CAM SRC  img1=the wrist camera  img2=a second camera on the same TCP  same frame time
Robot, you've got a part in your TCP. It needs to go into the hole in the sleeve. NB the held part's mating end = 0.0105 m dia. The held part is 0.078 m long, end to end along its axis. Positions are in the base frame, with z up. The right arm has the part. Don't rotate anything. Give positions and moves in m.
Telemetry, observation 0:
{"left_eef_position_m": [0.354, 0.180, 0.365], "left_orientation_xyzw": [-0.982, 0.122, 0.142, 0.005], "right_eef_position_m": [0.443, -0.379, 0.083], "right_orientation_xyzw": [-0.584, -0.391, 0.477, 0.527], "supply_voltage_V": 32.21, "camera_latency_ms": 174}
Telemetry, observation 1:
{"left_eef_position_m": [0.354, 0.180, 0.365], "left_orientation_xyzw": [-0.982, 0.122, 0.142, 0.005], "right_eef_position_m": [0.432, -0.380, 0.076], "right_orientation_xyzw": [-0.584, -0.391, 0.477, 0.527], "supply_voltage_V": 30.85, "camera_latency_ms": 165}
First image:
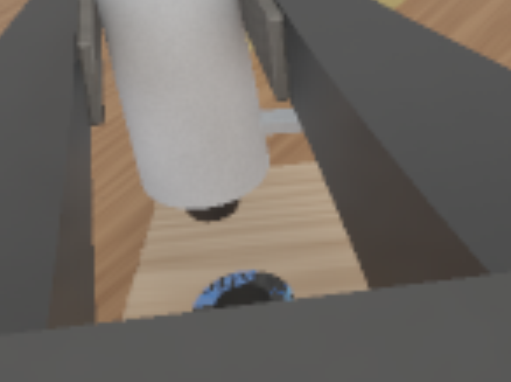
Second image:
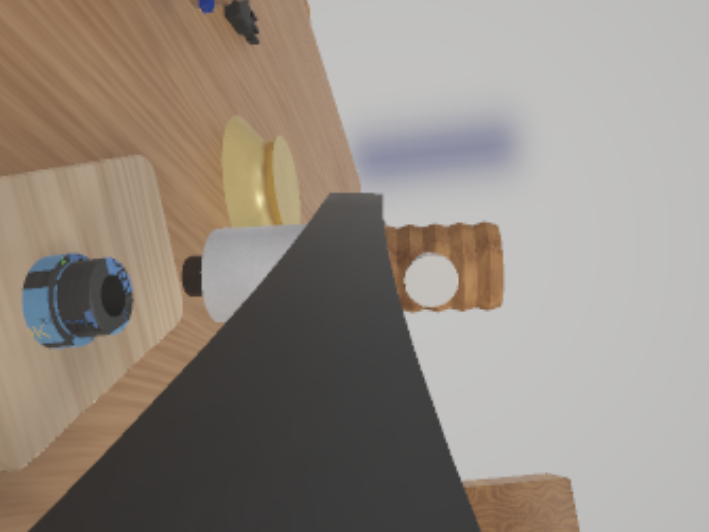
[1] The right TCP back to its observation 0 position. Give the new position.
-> [0.443, -0.379, 0.083]
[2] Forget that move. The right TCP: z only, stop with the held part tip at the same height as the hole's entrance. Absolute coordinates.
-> [0.432, -0.380, 0.058]
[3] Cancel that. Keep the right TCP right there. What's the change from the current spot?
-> [0.000, 0.000, 0.000]
